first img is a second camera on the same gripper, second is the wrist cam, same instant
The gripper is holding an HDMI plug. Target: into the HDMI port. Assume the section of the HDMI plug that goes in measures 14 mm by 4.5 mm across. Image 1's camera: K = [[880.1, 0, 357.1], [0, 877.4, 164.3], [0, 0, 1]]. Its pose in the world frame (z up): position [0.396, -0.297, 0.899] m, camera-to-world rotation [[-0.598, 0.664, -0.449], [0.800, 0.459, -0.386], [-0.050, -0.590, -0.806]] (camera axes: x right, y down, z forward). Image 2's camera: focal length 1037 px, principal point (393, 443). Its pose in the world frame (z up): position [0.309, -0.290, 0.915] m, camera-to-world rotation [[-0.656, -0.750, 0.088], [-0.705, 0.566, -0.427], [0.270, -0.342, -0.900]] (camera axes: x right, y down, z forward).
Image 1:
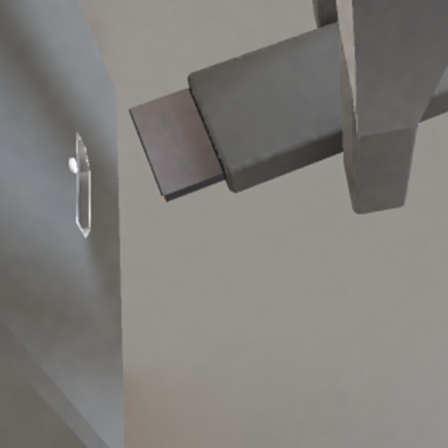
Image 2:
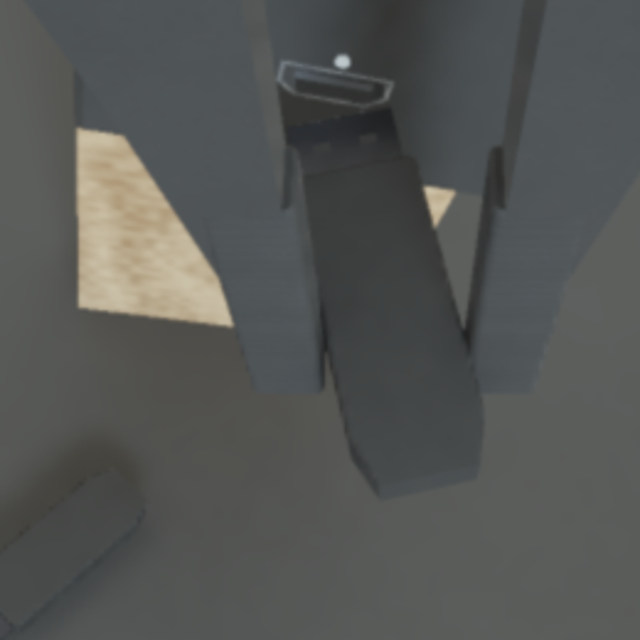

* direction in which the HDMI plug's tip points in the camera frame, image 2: [-0.23, -0.93, 0.29]
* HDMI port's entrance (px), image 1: (83, 188)
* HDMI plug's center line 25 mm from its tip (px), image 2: (381, 293)
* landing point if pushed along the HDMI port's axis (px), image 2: (340, 64)
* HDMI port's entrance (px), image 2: (333, 86)

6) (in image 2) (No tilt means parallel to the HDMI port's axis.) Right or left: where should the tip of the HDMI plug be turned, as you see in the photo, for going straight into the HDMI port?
right

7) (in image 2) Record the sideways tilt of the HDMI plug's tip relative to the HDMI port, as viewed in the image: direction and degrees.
Left, 13°
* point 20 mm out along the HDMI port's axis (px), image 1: (223, 164)
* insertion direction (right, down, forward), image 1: [-0.98, 0.17, -0.07]
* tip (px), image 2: (338, 126)
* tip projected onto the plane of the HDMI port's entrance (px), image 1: (73, 170)

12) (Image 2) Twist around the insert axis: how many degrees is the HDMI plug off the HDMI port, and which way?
16°, counterclockwise
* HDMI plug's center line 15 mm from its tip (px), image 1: (248, 120)

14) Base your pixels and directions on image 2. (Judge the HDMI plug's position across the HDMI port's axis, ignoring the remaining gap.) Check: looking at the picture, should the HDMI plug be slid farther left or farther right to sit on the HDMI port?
Farther left

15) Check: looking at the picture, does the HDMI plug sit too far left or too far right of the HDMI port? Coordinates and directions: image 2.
Too far right
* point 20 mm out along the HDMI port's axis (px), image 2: (330, 208)

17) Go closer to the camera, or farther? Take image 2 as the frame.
Farther.

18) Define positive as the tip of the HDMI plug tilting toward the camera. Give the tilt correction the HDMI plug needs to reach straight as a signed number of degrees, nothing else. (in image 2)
-3

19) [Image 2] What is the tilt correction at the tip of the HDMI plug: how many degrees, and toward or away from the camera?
3° away from the camera
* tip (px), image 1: (147, 158)
